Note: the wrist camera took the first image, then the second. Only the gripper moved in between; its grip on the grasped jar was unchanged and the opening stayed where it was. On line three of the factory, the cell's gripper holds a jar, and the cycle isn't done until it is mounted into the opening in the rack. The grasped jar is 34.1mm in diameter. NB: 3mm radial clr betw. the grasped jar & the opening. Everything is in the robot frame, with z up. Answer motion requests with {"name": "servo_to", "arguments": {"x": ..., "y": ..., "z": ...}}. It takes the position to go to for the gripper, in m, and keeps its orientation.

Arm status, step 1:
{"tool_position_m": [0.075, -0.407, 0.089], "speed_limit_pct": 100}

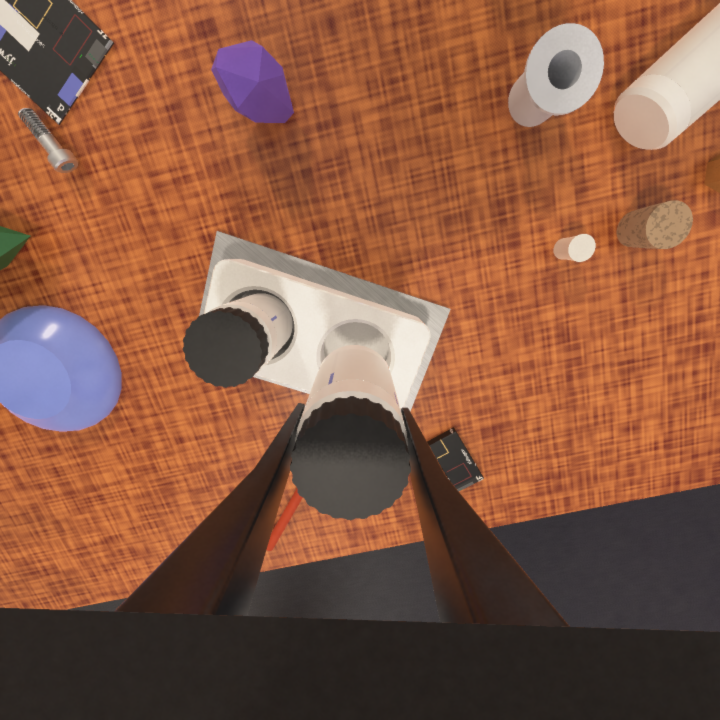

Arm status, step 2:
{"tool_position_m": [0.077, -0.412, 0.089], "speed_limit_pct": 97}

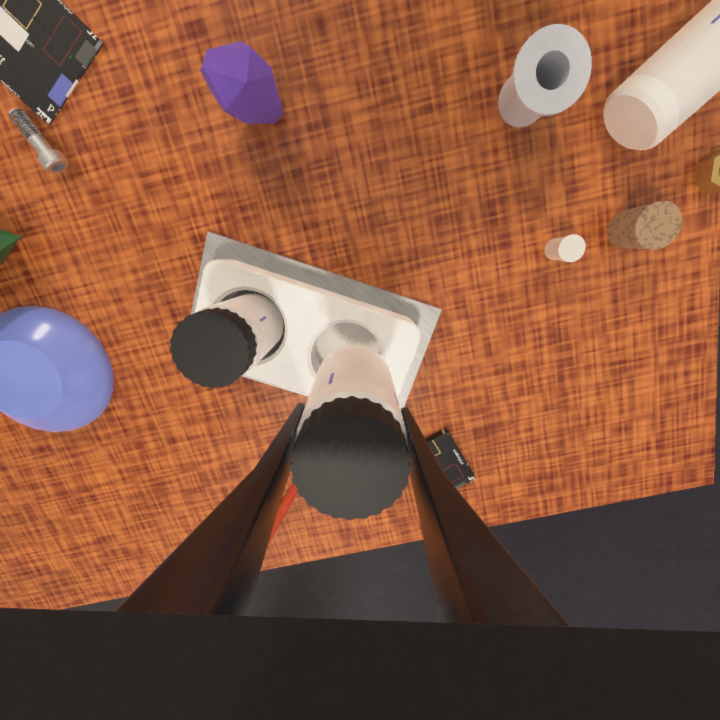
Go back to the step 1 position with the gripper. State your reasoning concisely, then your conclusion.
Now at [0.077, -0.412, 0.089]
Move by [-0.002, 0.005, 0.000]
x: 0.077 - 0.002 = 0.075
y: -0.412 + 0.005 = -0.407
z: 0.089 + 0.000 = 0.089
Final answer: {"name": "servo_to", "arguments": {"x": 0.075, "y": -0.407, "z": 0.089}}

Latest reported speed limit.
97%
